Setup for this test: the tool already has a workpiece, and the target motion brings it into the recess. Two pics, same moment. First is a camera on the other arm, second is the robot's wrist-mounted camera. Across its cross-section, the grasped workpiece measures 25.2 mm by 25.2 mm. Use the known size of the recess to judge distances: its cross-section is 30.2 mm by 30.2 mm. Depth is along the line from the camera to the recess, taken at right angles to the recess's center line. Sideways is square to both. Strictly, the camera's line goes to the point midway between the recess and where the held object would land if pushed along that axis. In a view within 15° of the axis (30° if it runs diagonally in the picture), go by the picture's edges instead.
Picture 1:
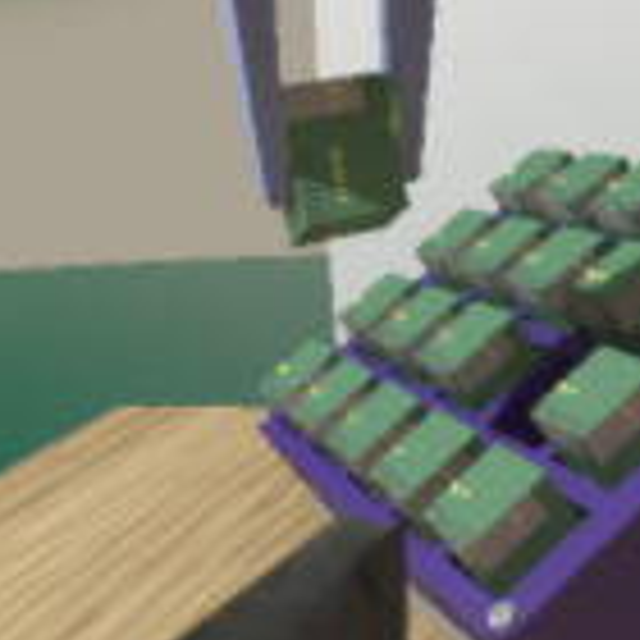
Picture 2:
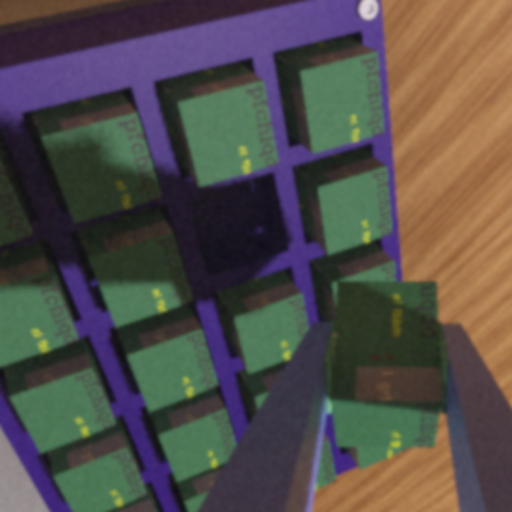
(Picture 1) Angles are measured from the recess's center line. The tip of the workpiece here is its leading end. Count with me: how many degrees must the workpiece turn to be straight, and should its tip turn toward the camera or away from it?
27.5 degrees, away from the camera.

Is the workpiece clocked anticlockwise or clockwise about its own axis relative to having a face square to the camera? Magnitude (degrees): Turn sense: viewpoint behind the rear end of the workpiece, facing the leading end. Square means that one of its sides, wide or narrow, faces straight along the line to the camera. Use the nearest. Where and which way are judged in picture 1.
anticlockwise, 13.6 degrees

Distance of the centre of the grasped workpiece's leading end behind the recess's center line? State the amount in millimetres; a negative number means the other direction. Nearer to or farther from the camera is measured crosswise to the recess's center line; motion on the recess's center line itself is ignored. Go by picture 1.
-6.5

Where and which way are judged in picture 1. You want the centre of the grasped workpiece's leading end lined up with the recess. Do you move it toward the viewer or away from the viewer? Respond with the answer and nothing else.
away

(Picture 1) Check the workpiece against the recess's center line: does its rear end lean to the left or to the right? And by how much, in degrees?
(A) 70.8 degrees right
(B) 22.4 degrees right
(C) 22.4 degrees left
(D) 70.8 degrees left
B

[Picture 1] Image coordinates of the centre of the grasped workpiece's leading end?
[348, 227]

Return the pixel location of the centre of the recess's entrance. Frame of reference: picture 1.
[550, 400]

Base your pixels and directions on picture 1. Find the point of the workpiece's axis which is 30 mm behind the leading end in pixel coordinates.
[323, 110]

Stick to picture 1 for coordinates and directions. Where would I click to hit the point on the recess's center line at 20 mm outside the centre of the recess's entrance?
[511, 346]

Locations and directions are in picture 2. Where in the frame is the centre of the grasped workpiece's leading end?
[386, 310]

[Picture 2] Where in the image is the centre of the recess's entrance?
[240, 225]

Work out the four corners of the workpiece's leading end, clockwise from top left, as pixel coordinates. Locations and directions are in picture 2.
[337, 280], [437, 281], [431, 336], [341, 335]

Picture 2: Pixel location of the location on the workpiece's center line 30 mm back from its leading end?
[385, 410]

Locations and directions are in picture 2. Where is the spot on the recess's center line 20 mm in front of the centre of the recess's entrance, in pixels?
[260, 251]

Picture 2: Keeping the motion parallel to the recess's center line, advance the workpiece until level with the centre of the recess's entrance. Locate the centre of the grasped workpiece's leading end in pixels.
[285, 204]

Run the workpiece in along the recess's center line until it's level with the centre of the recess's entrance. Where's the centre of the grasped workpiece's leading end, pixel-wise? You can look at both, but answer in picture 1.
[509, 444]

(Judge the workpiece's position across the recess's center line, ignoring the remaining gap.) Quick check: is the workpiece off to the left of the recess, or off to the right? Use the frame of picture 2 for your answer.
It's off to the right.

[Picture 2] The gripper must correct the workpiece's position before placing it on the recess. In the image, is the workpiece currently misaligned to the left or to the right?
To the right
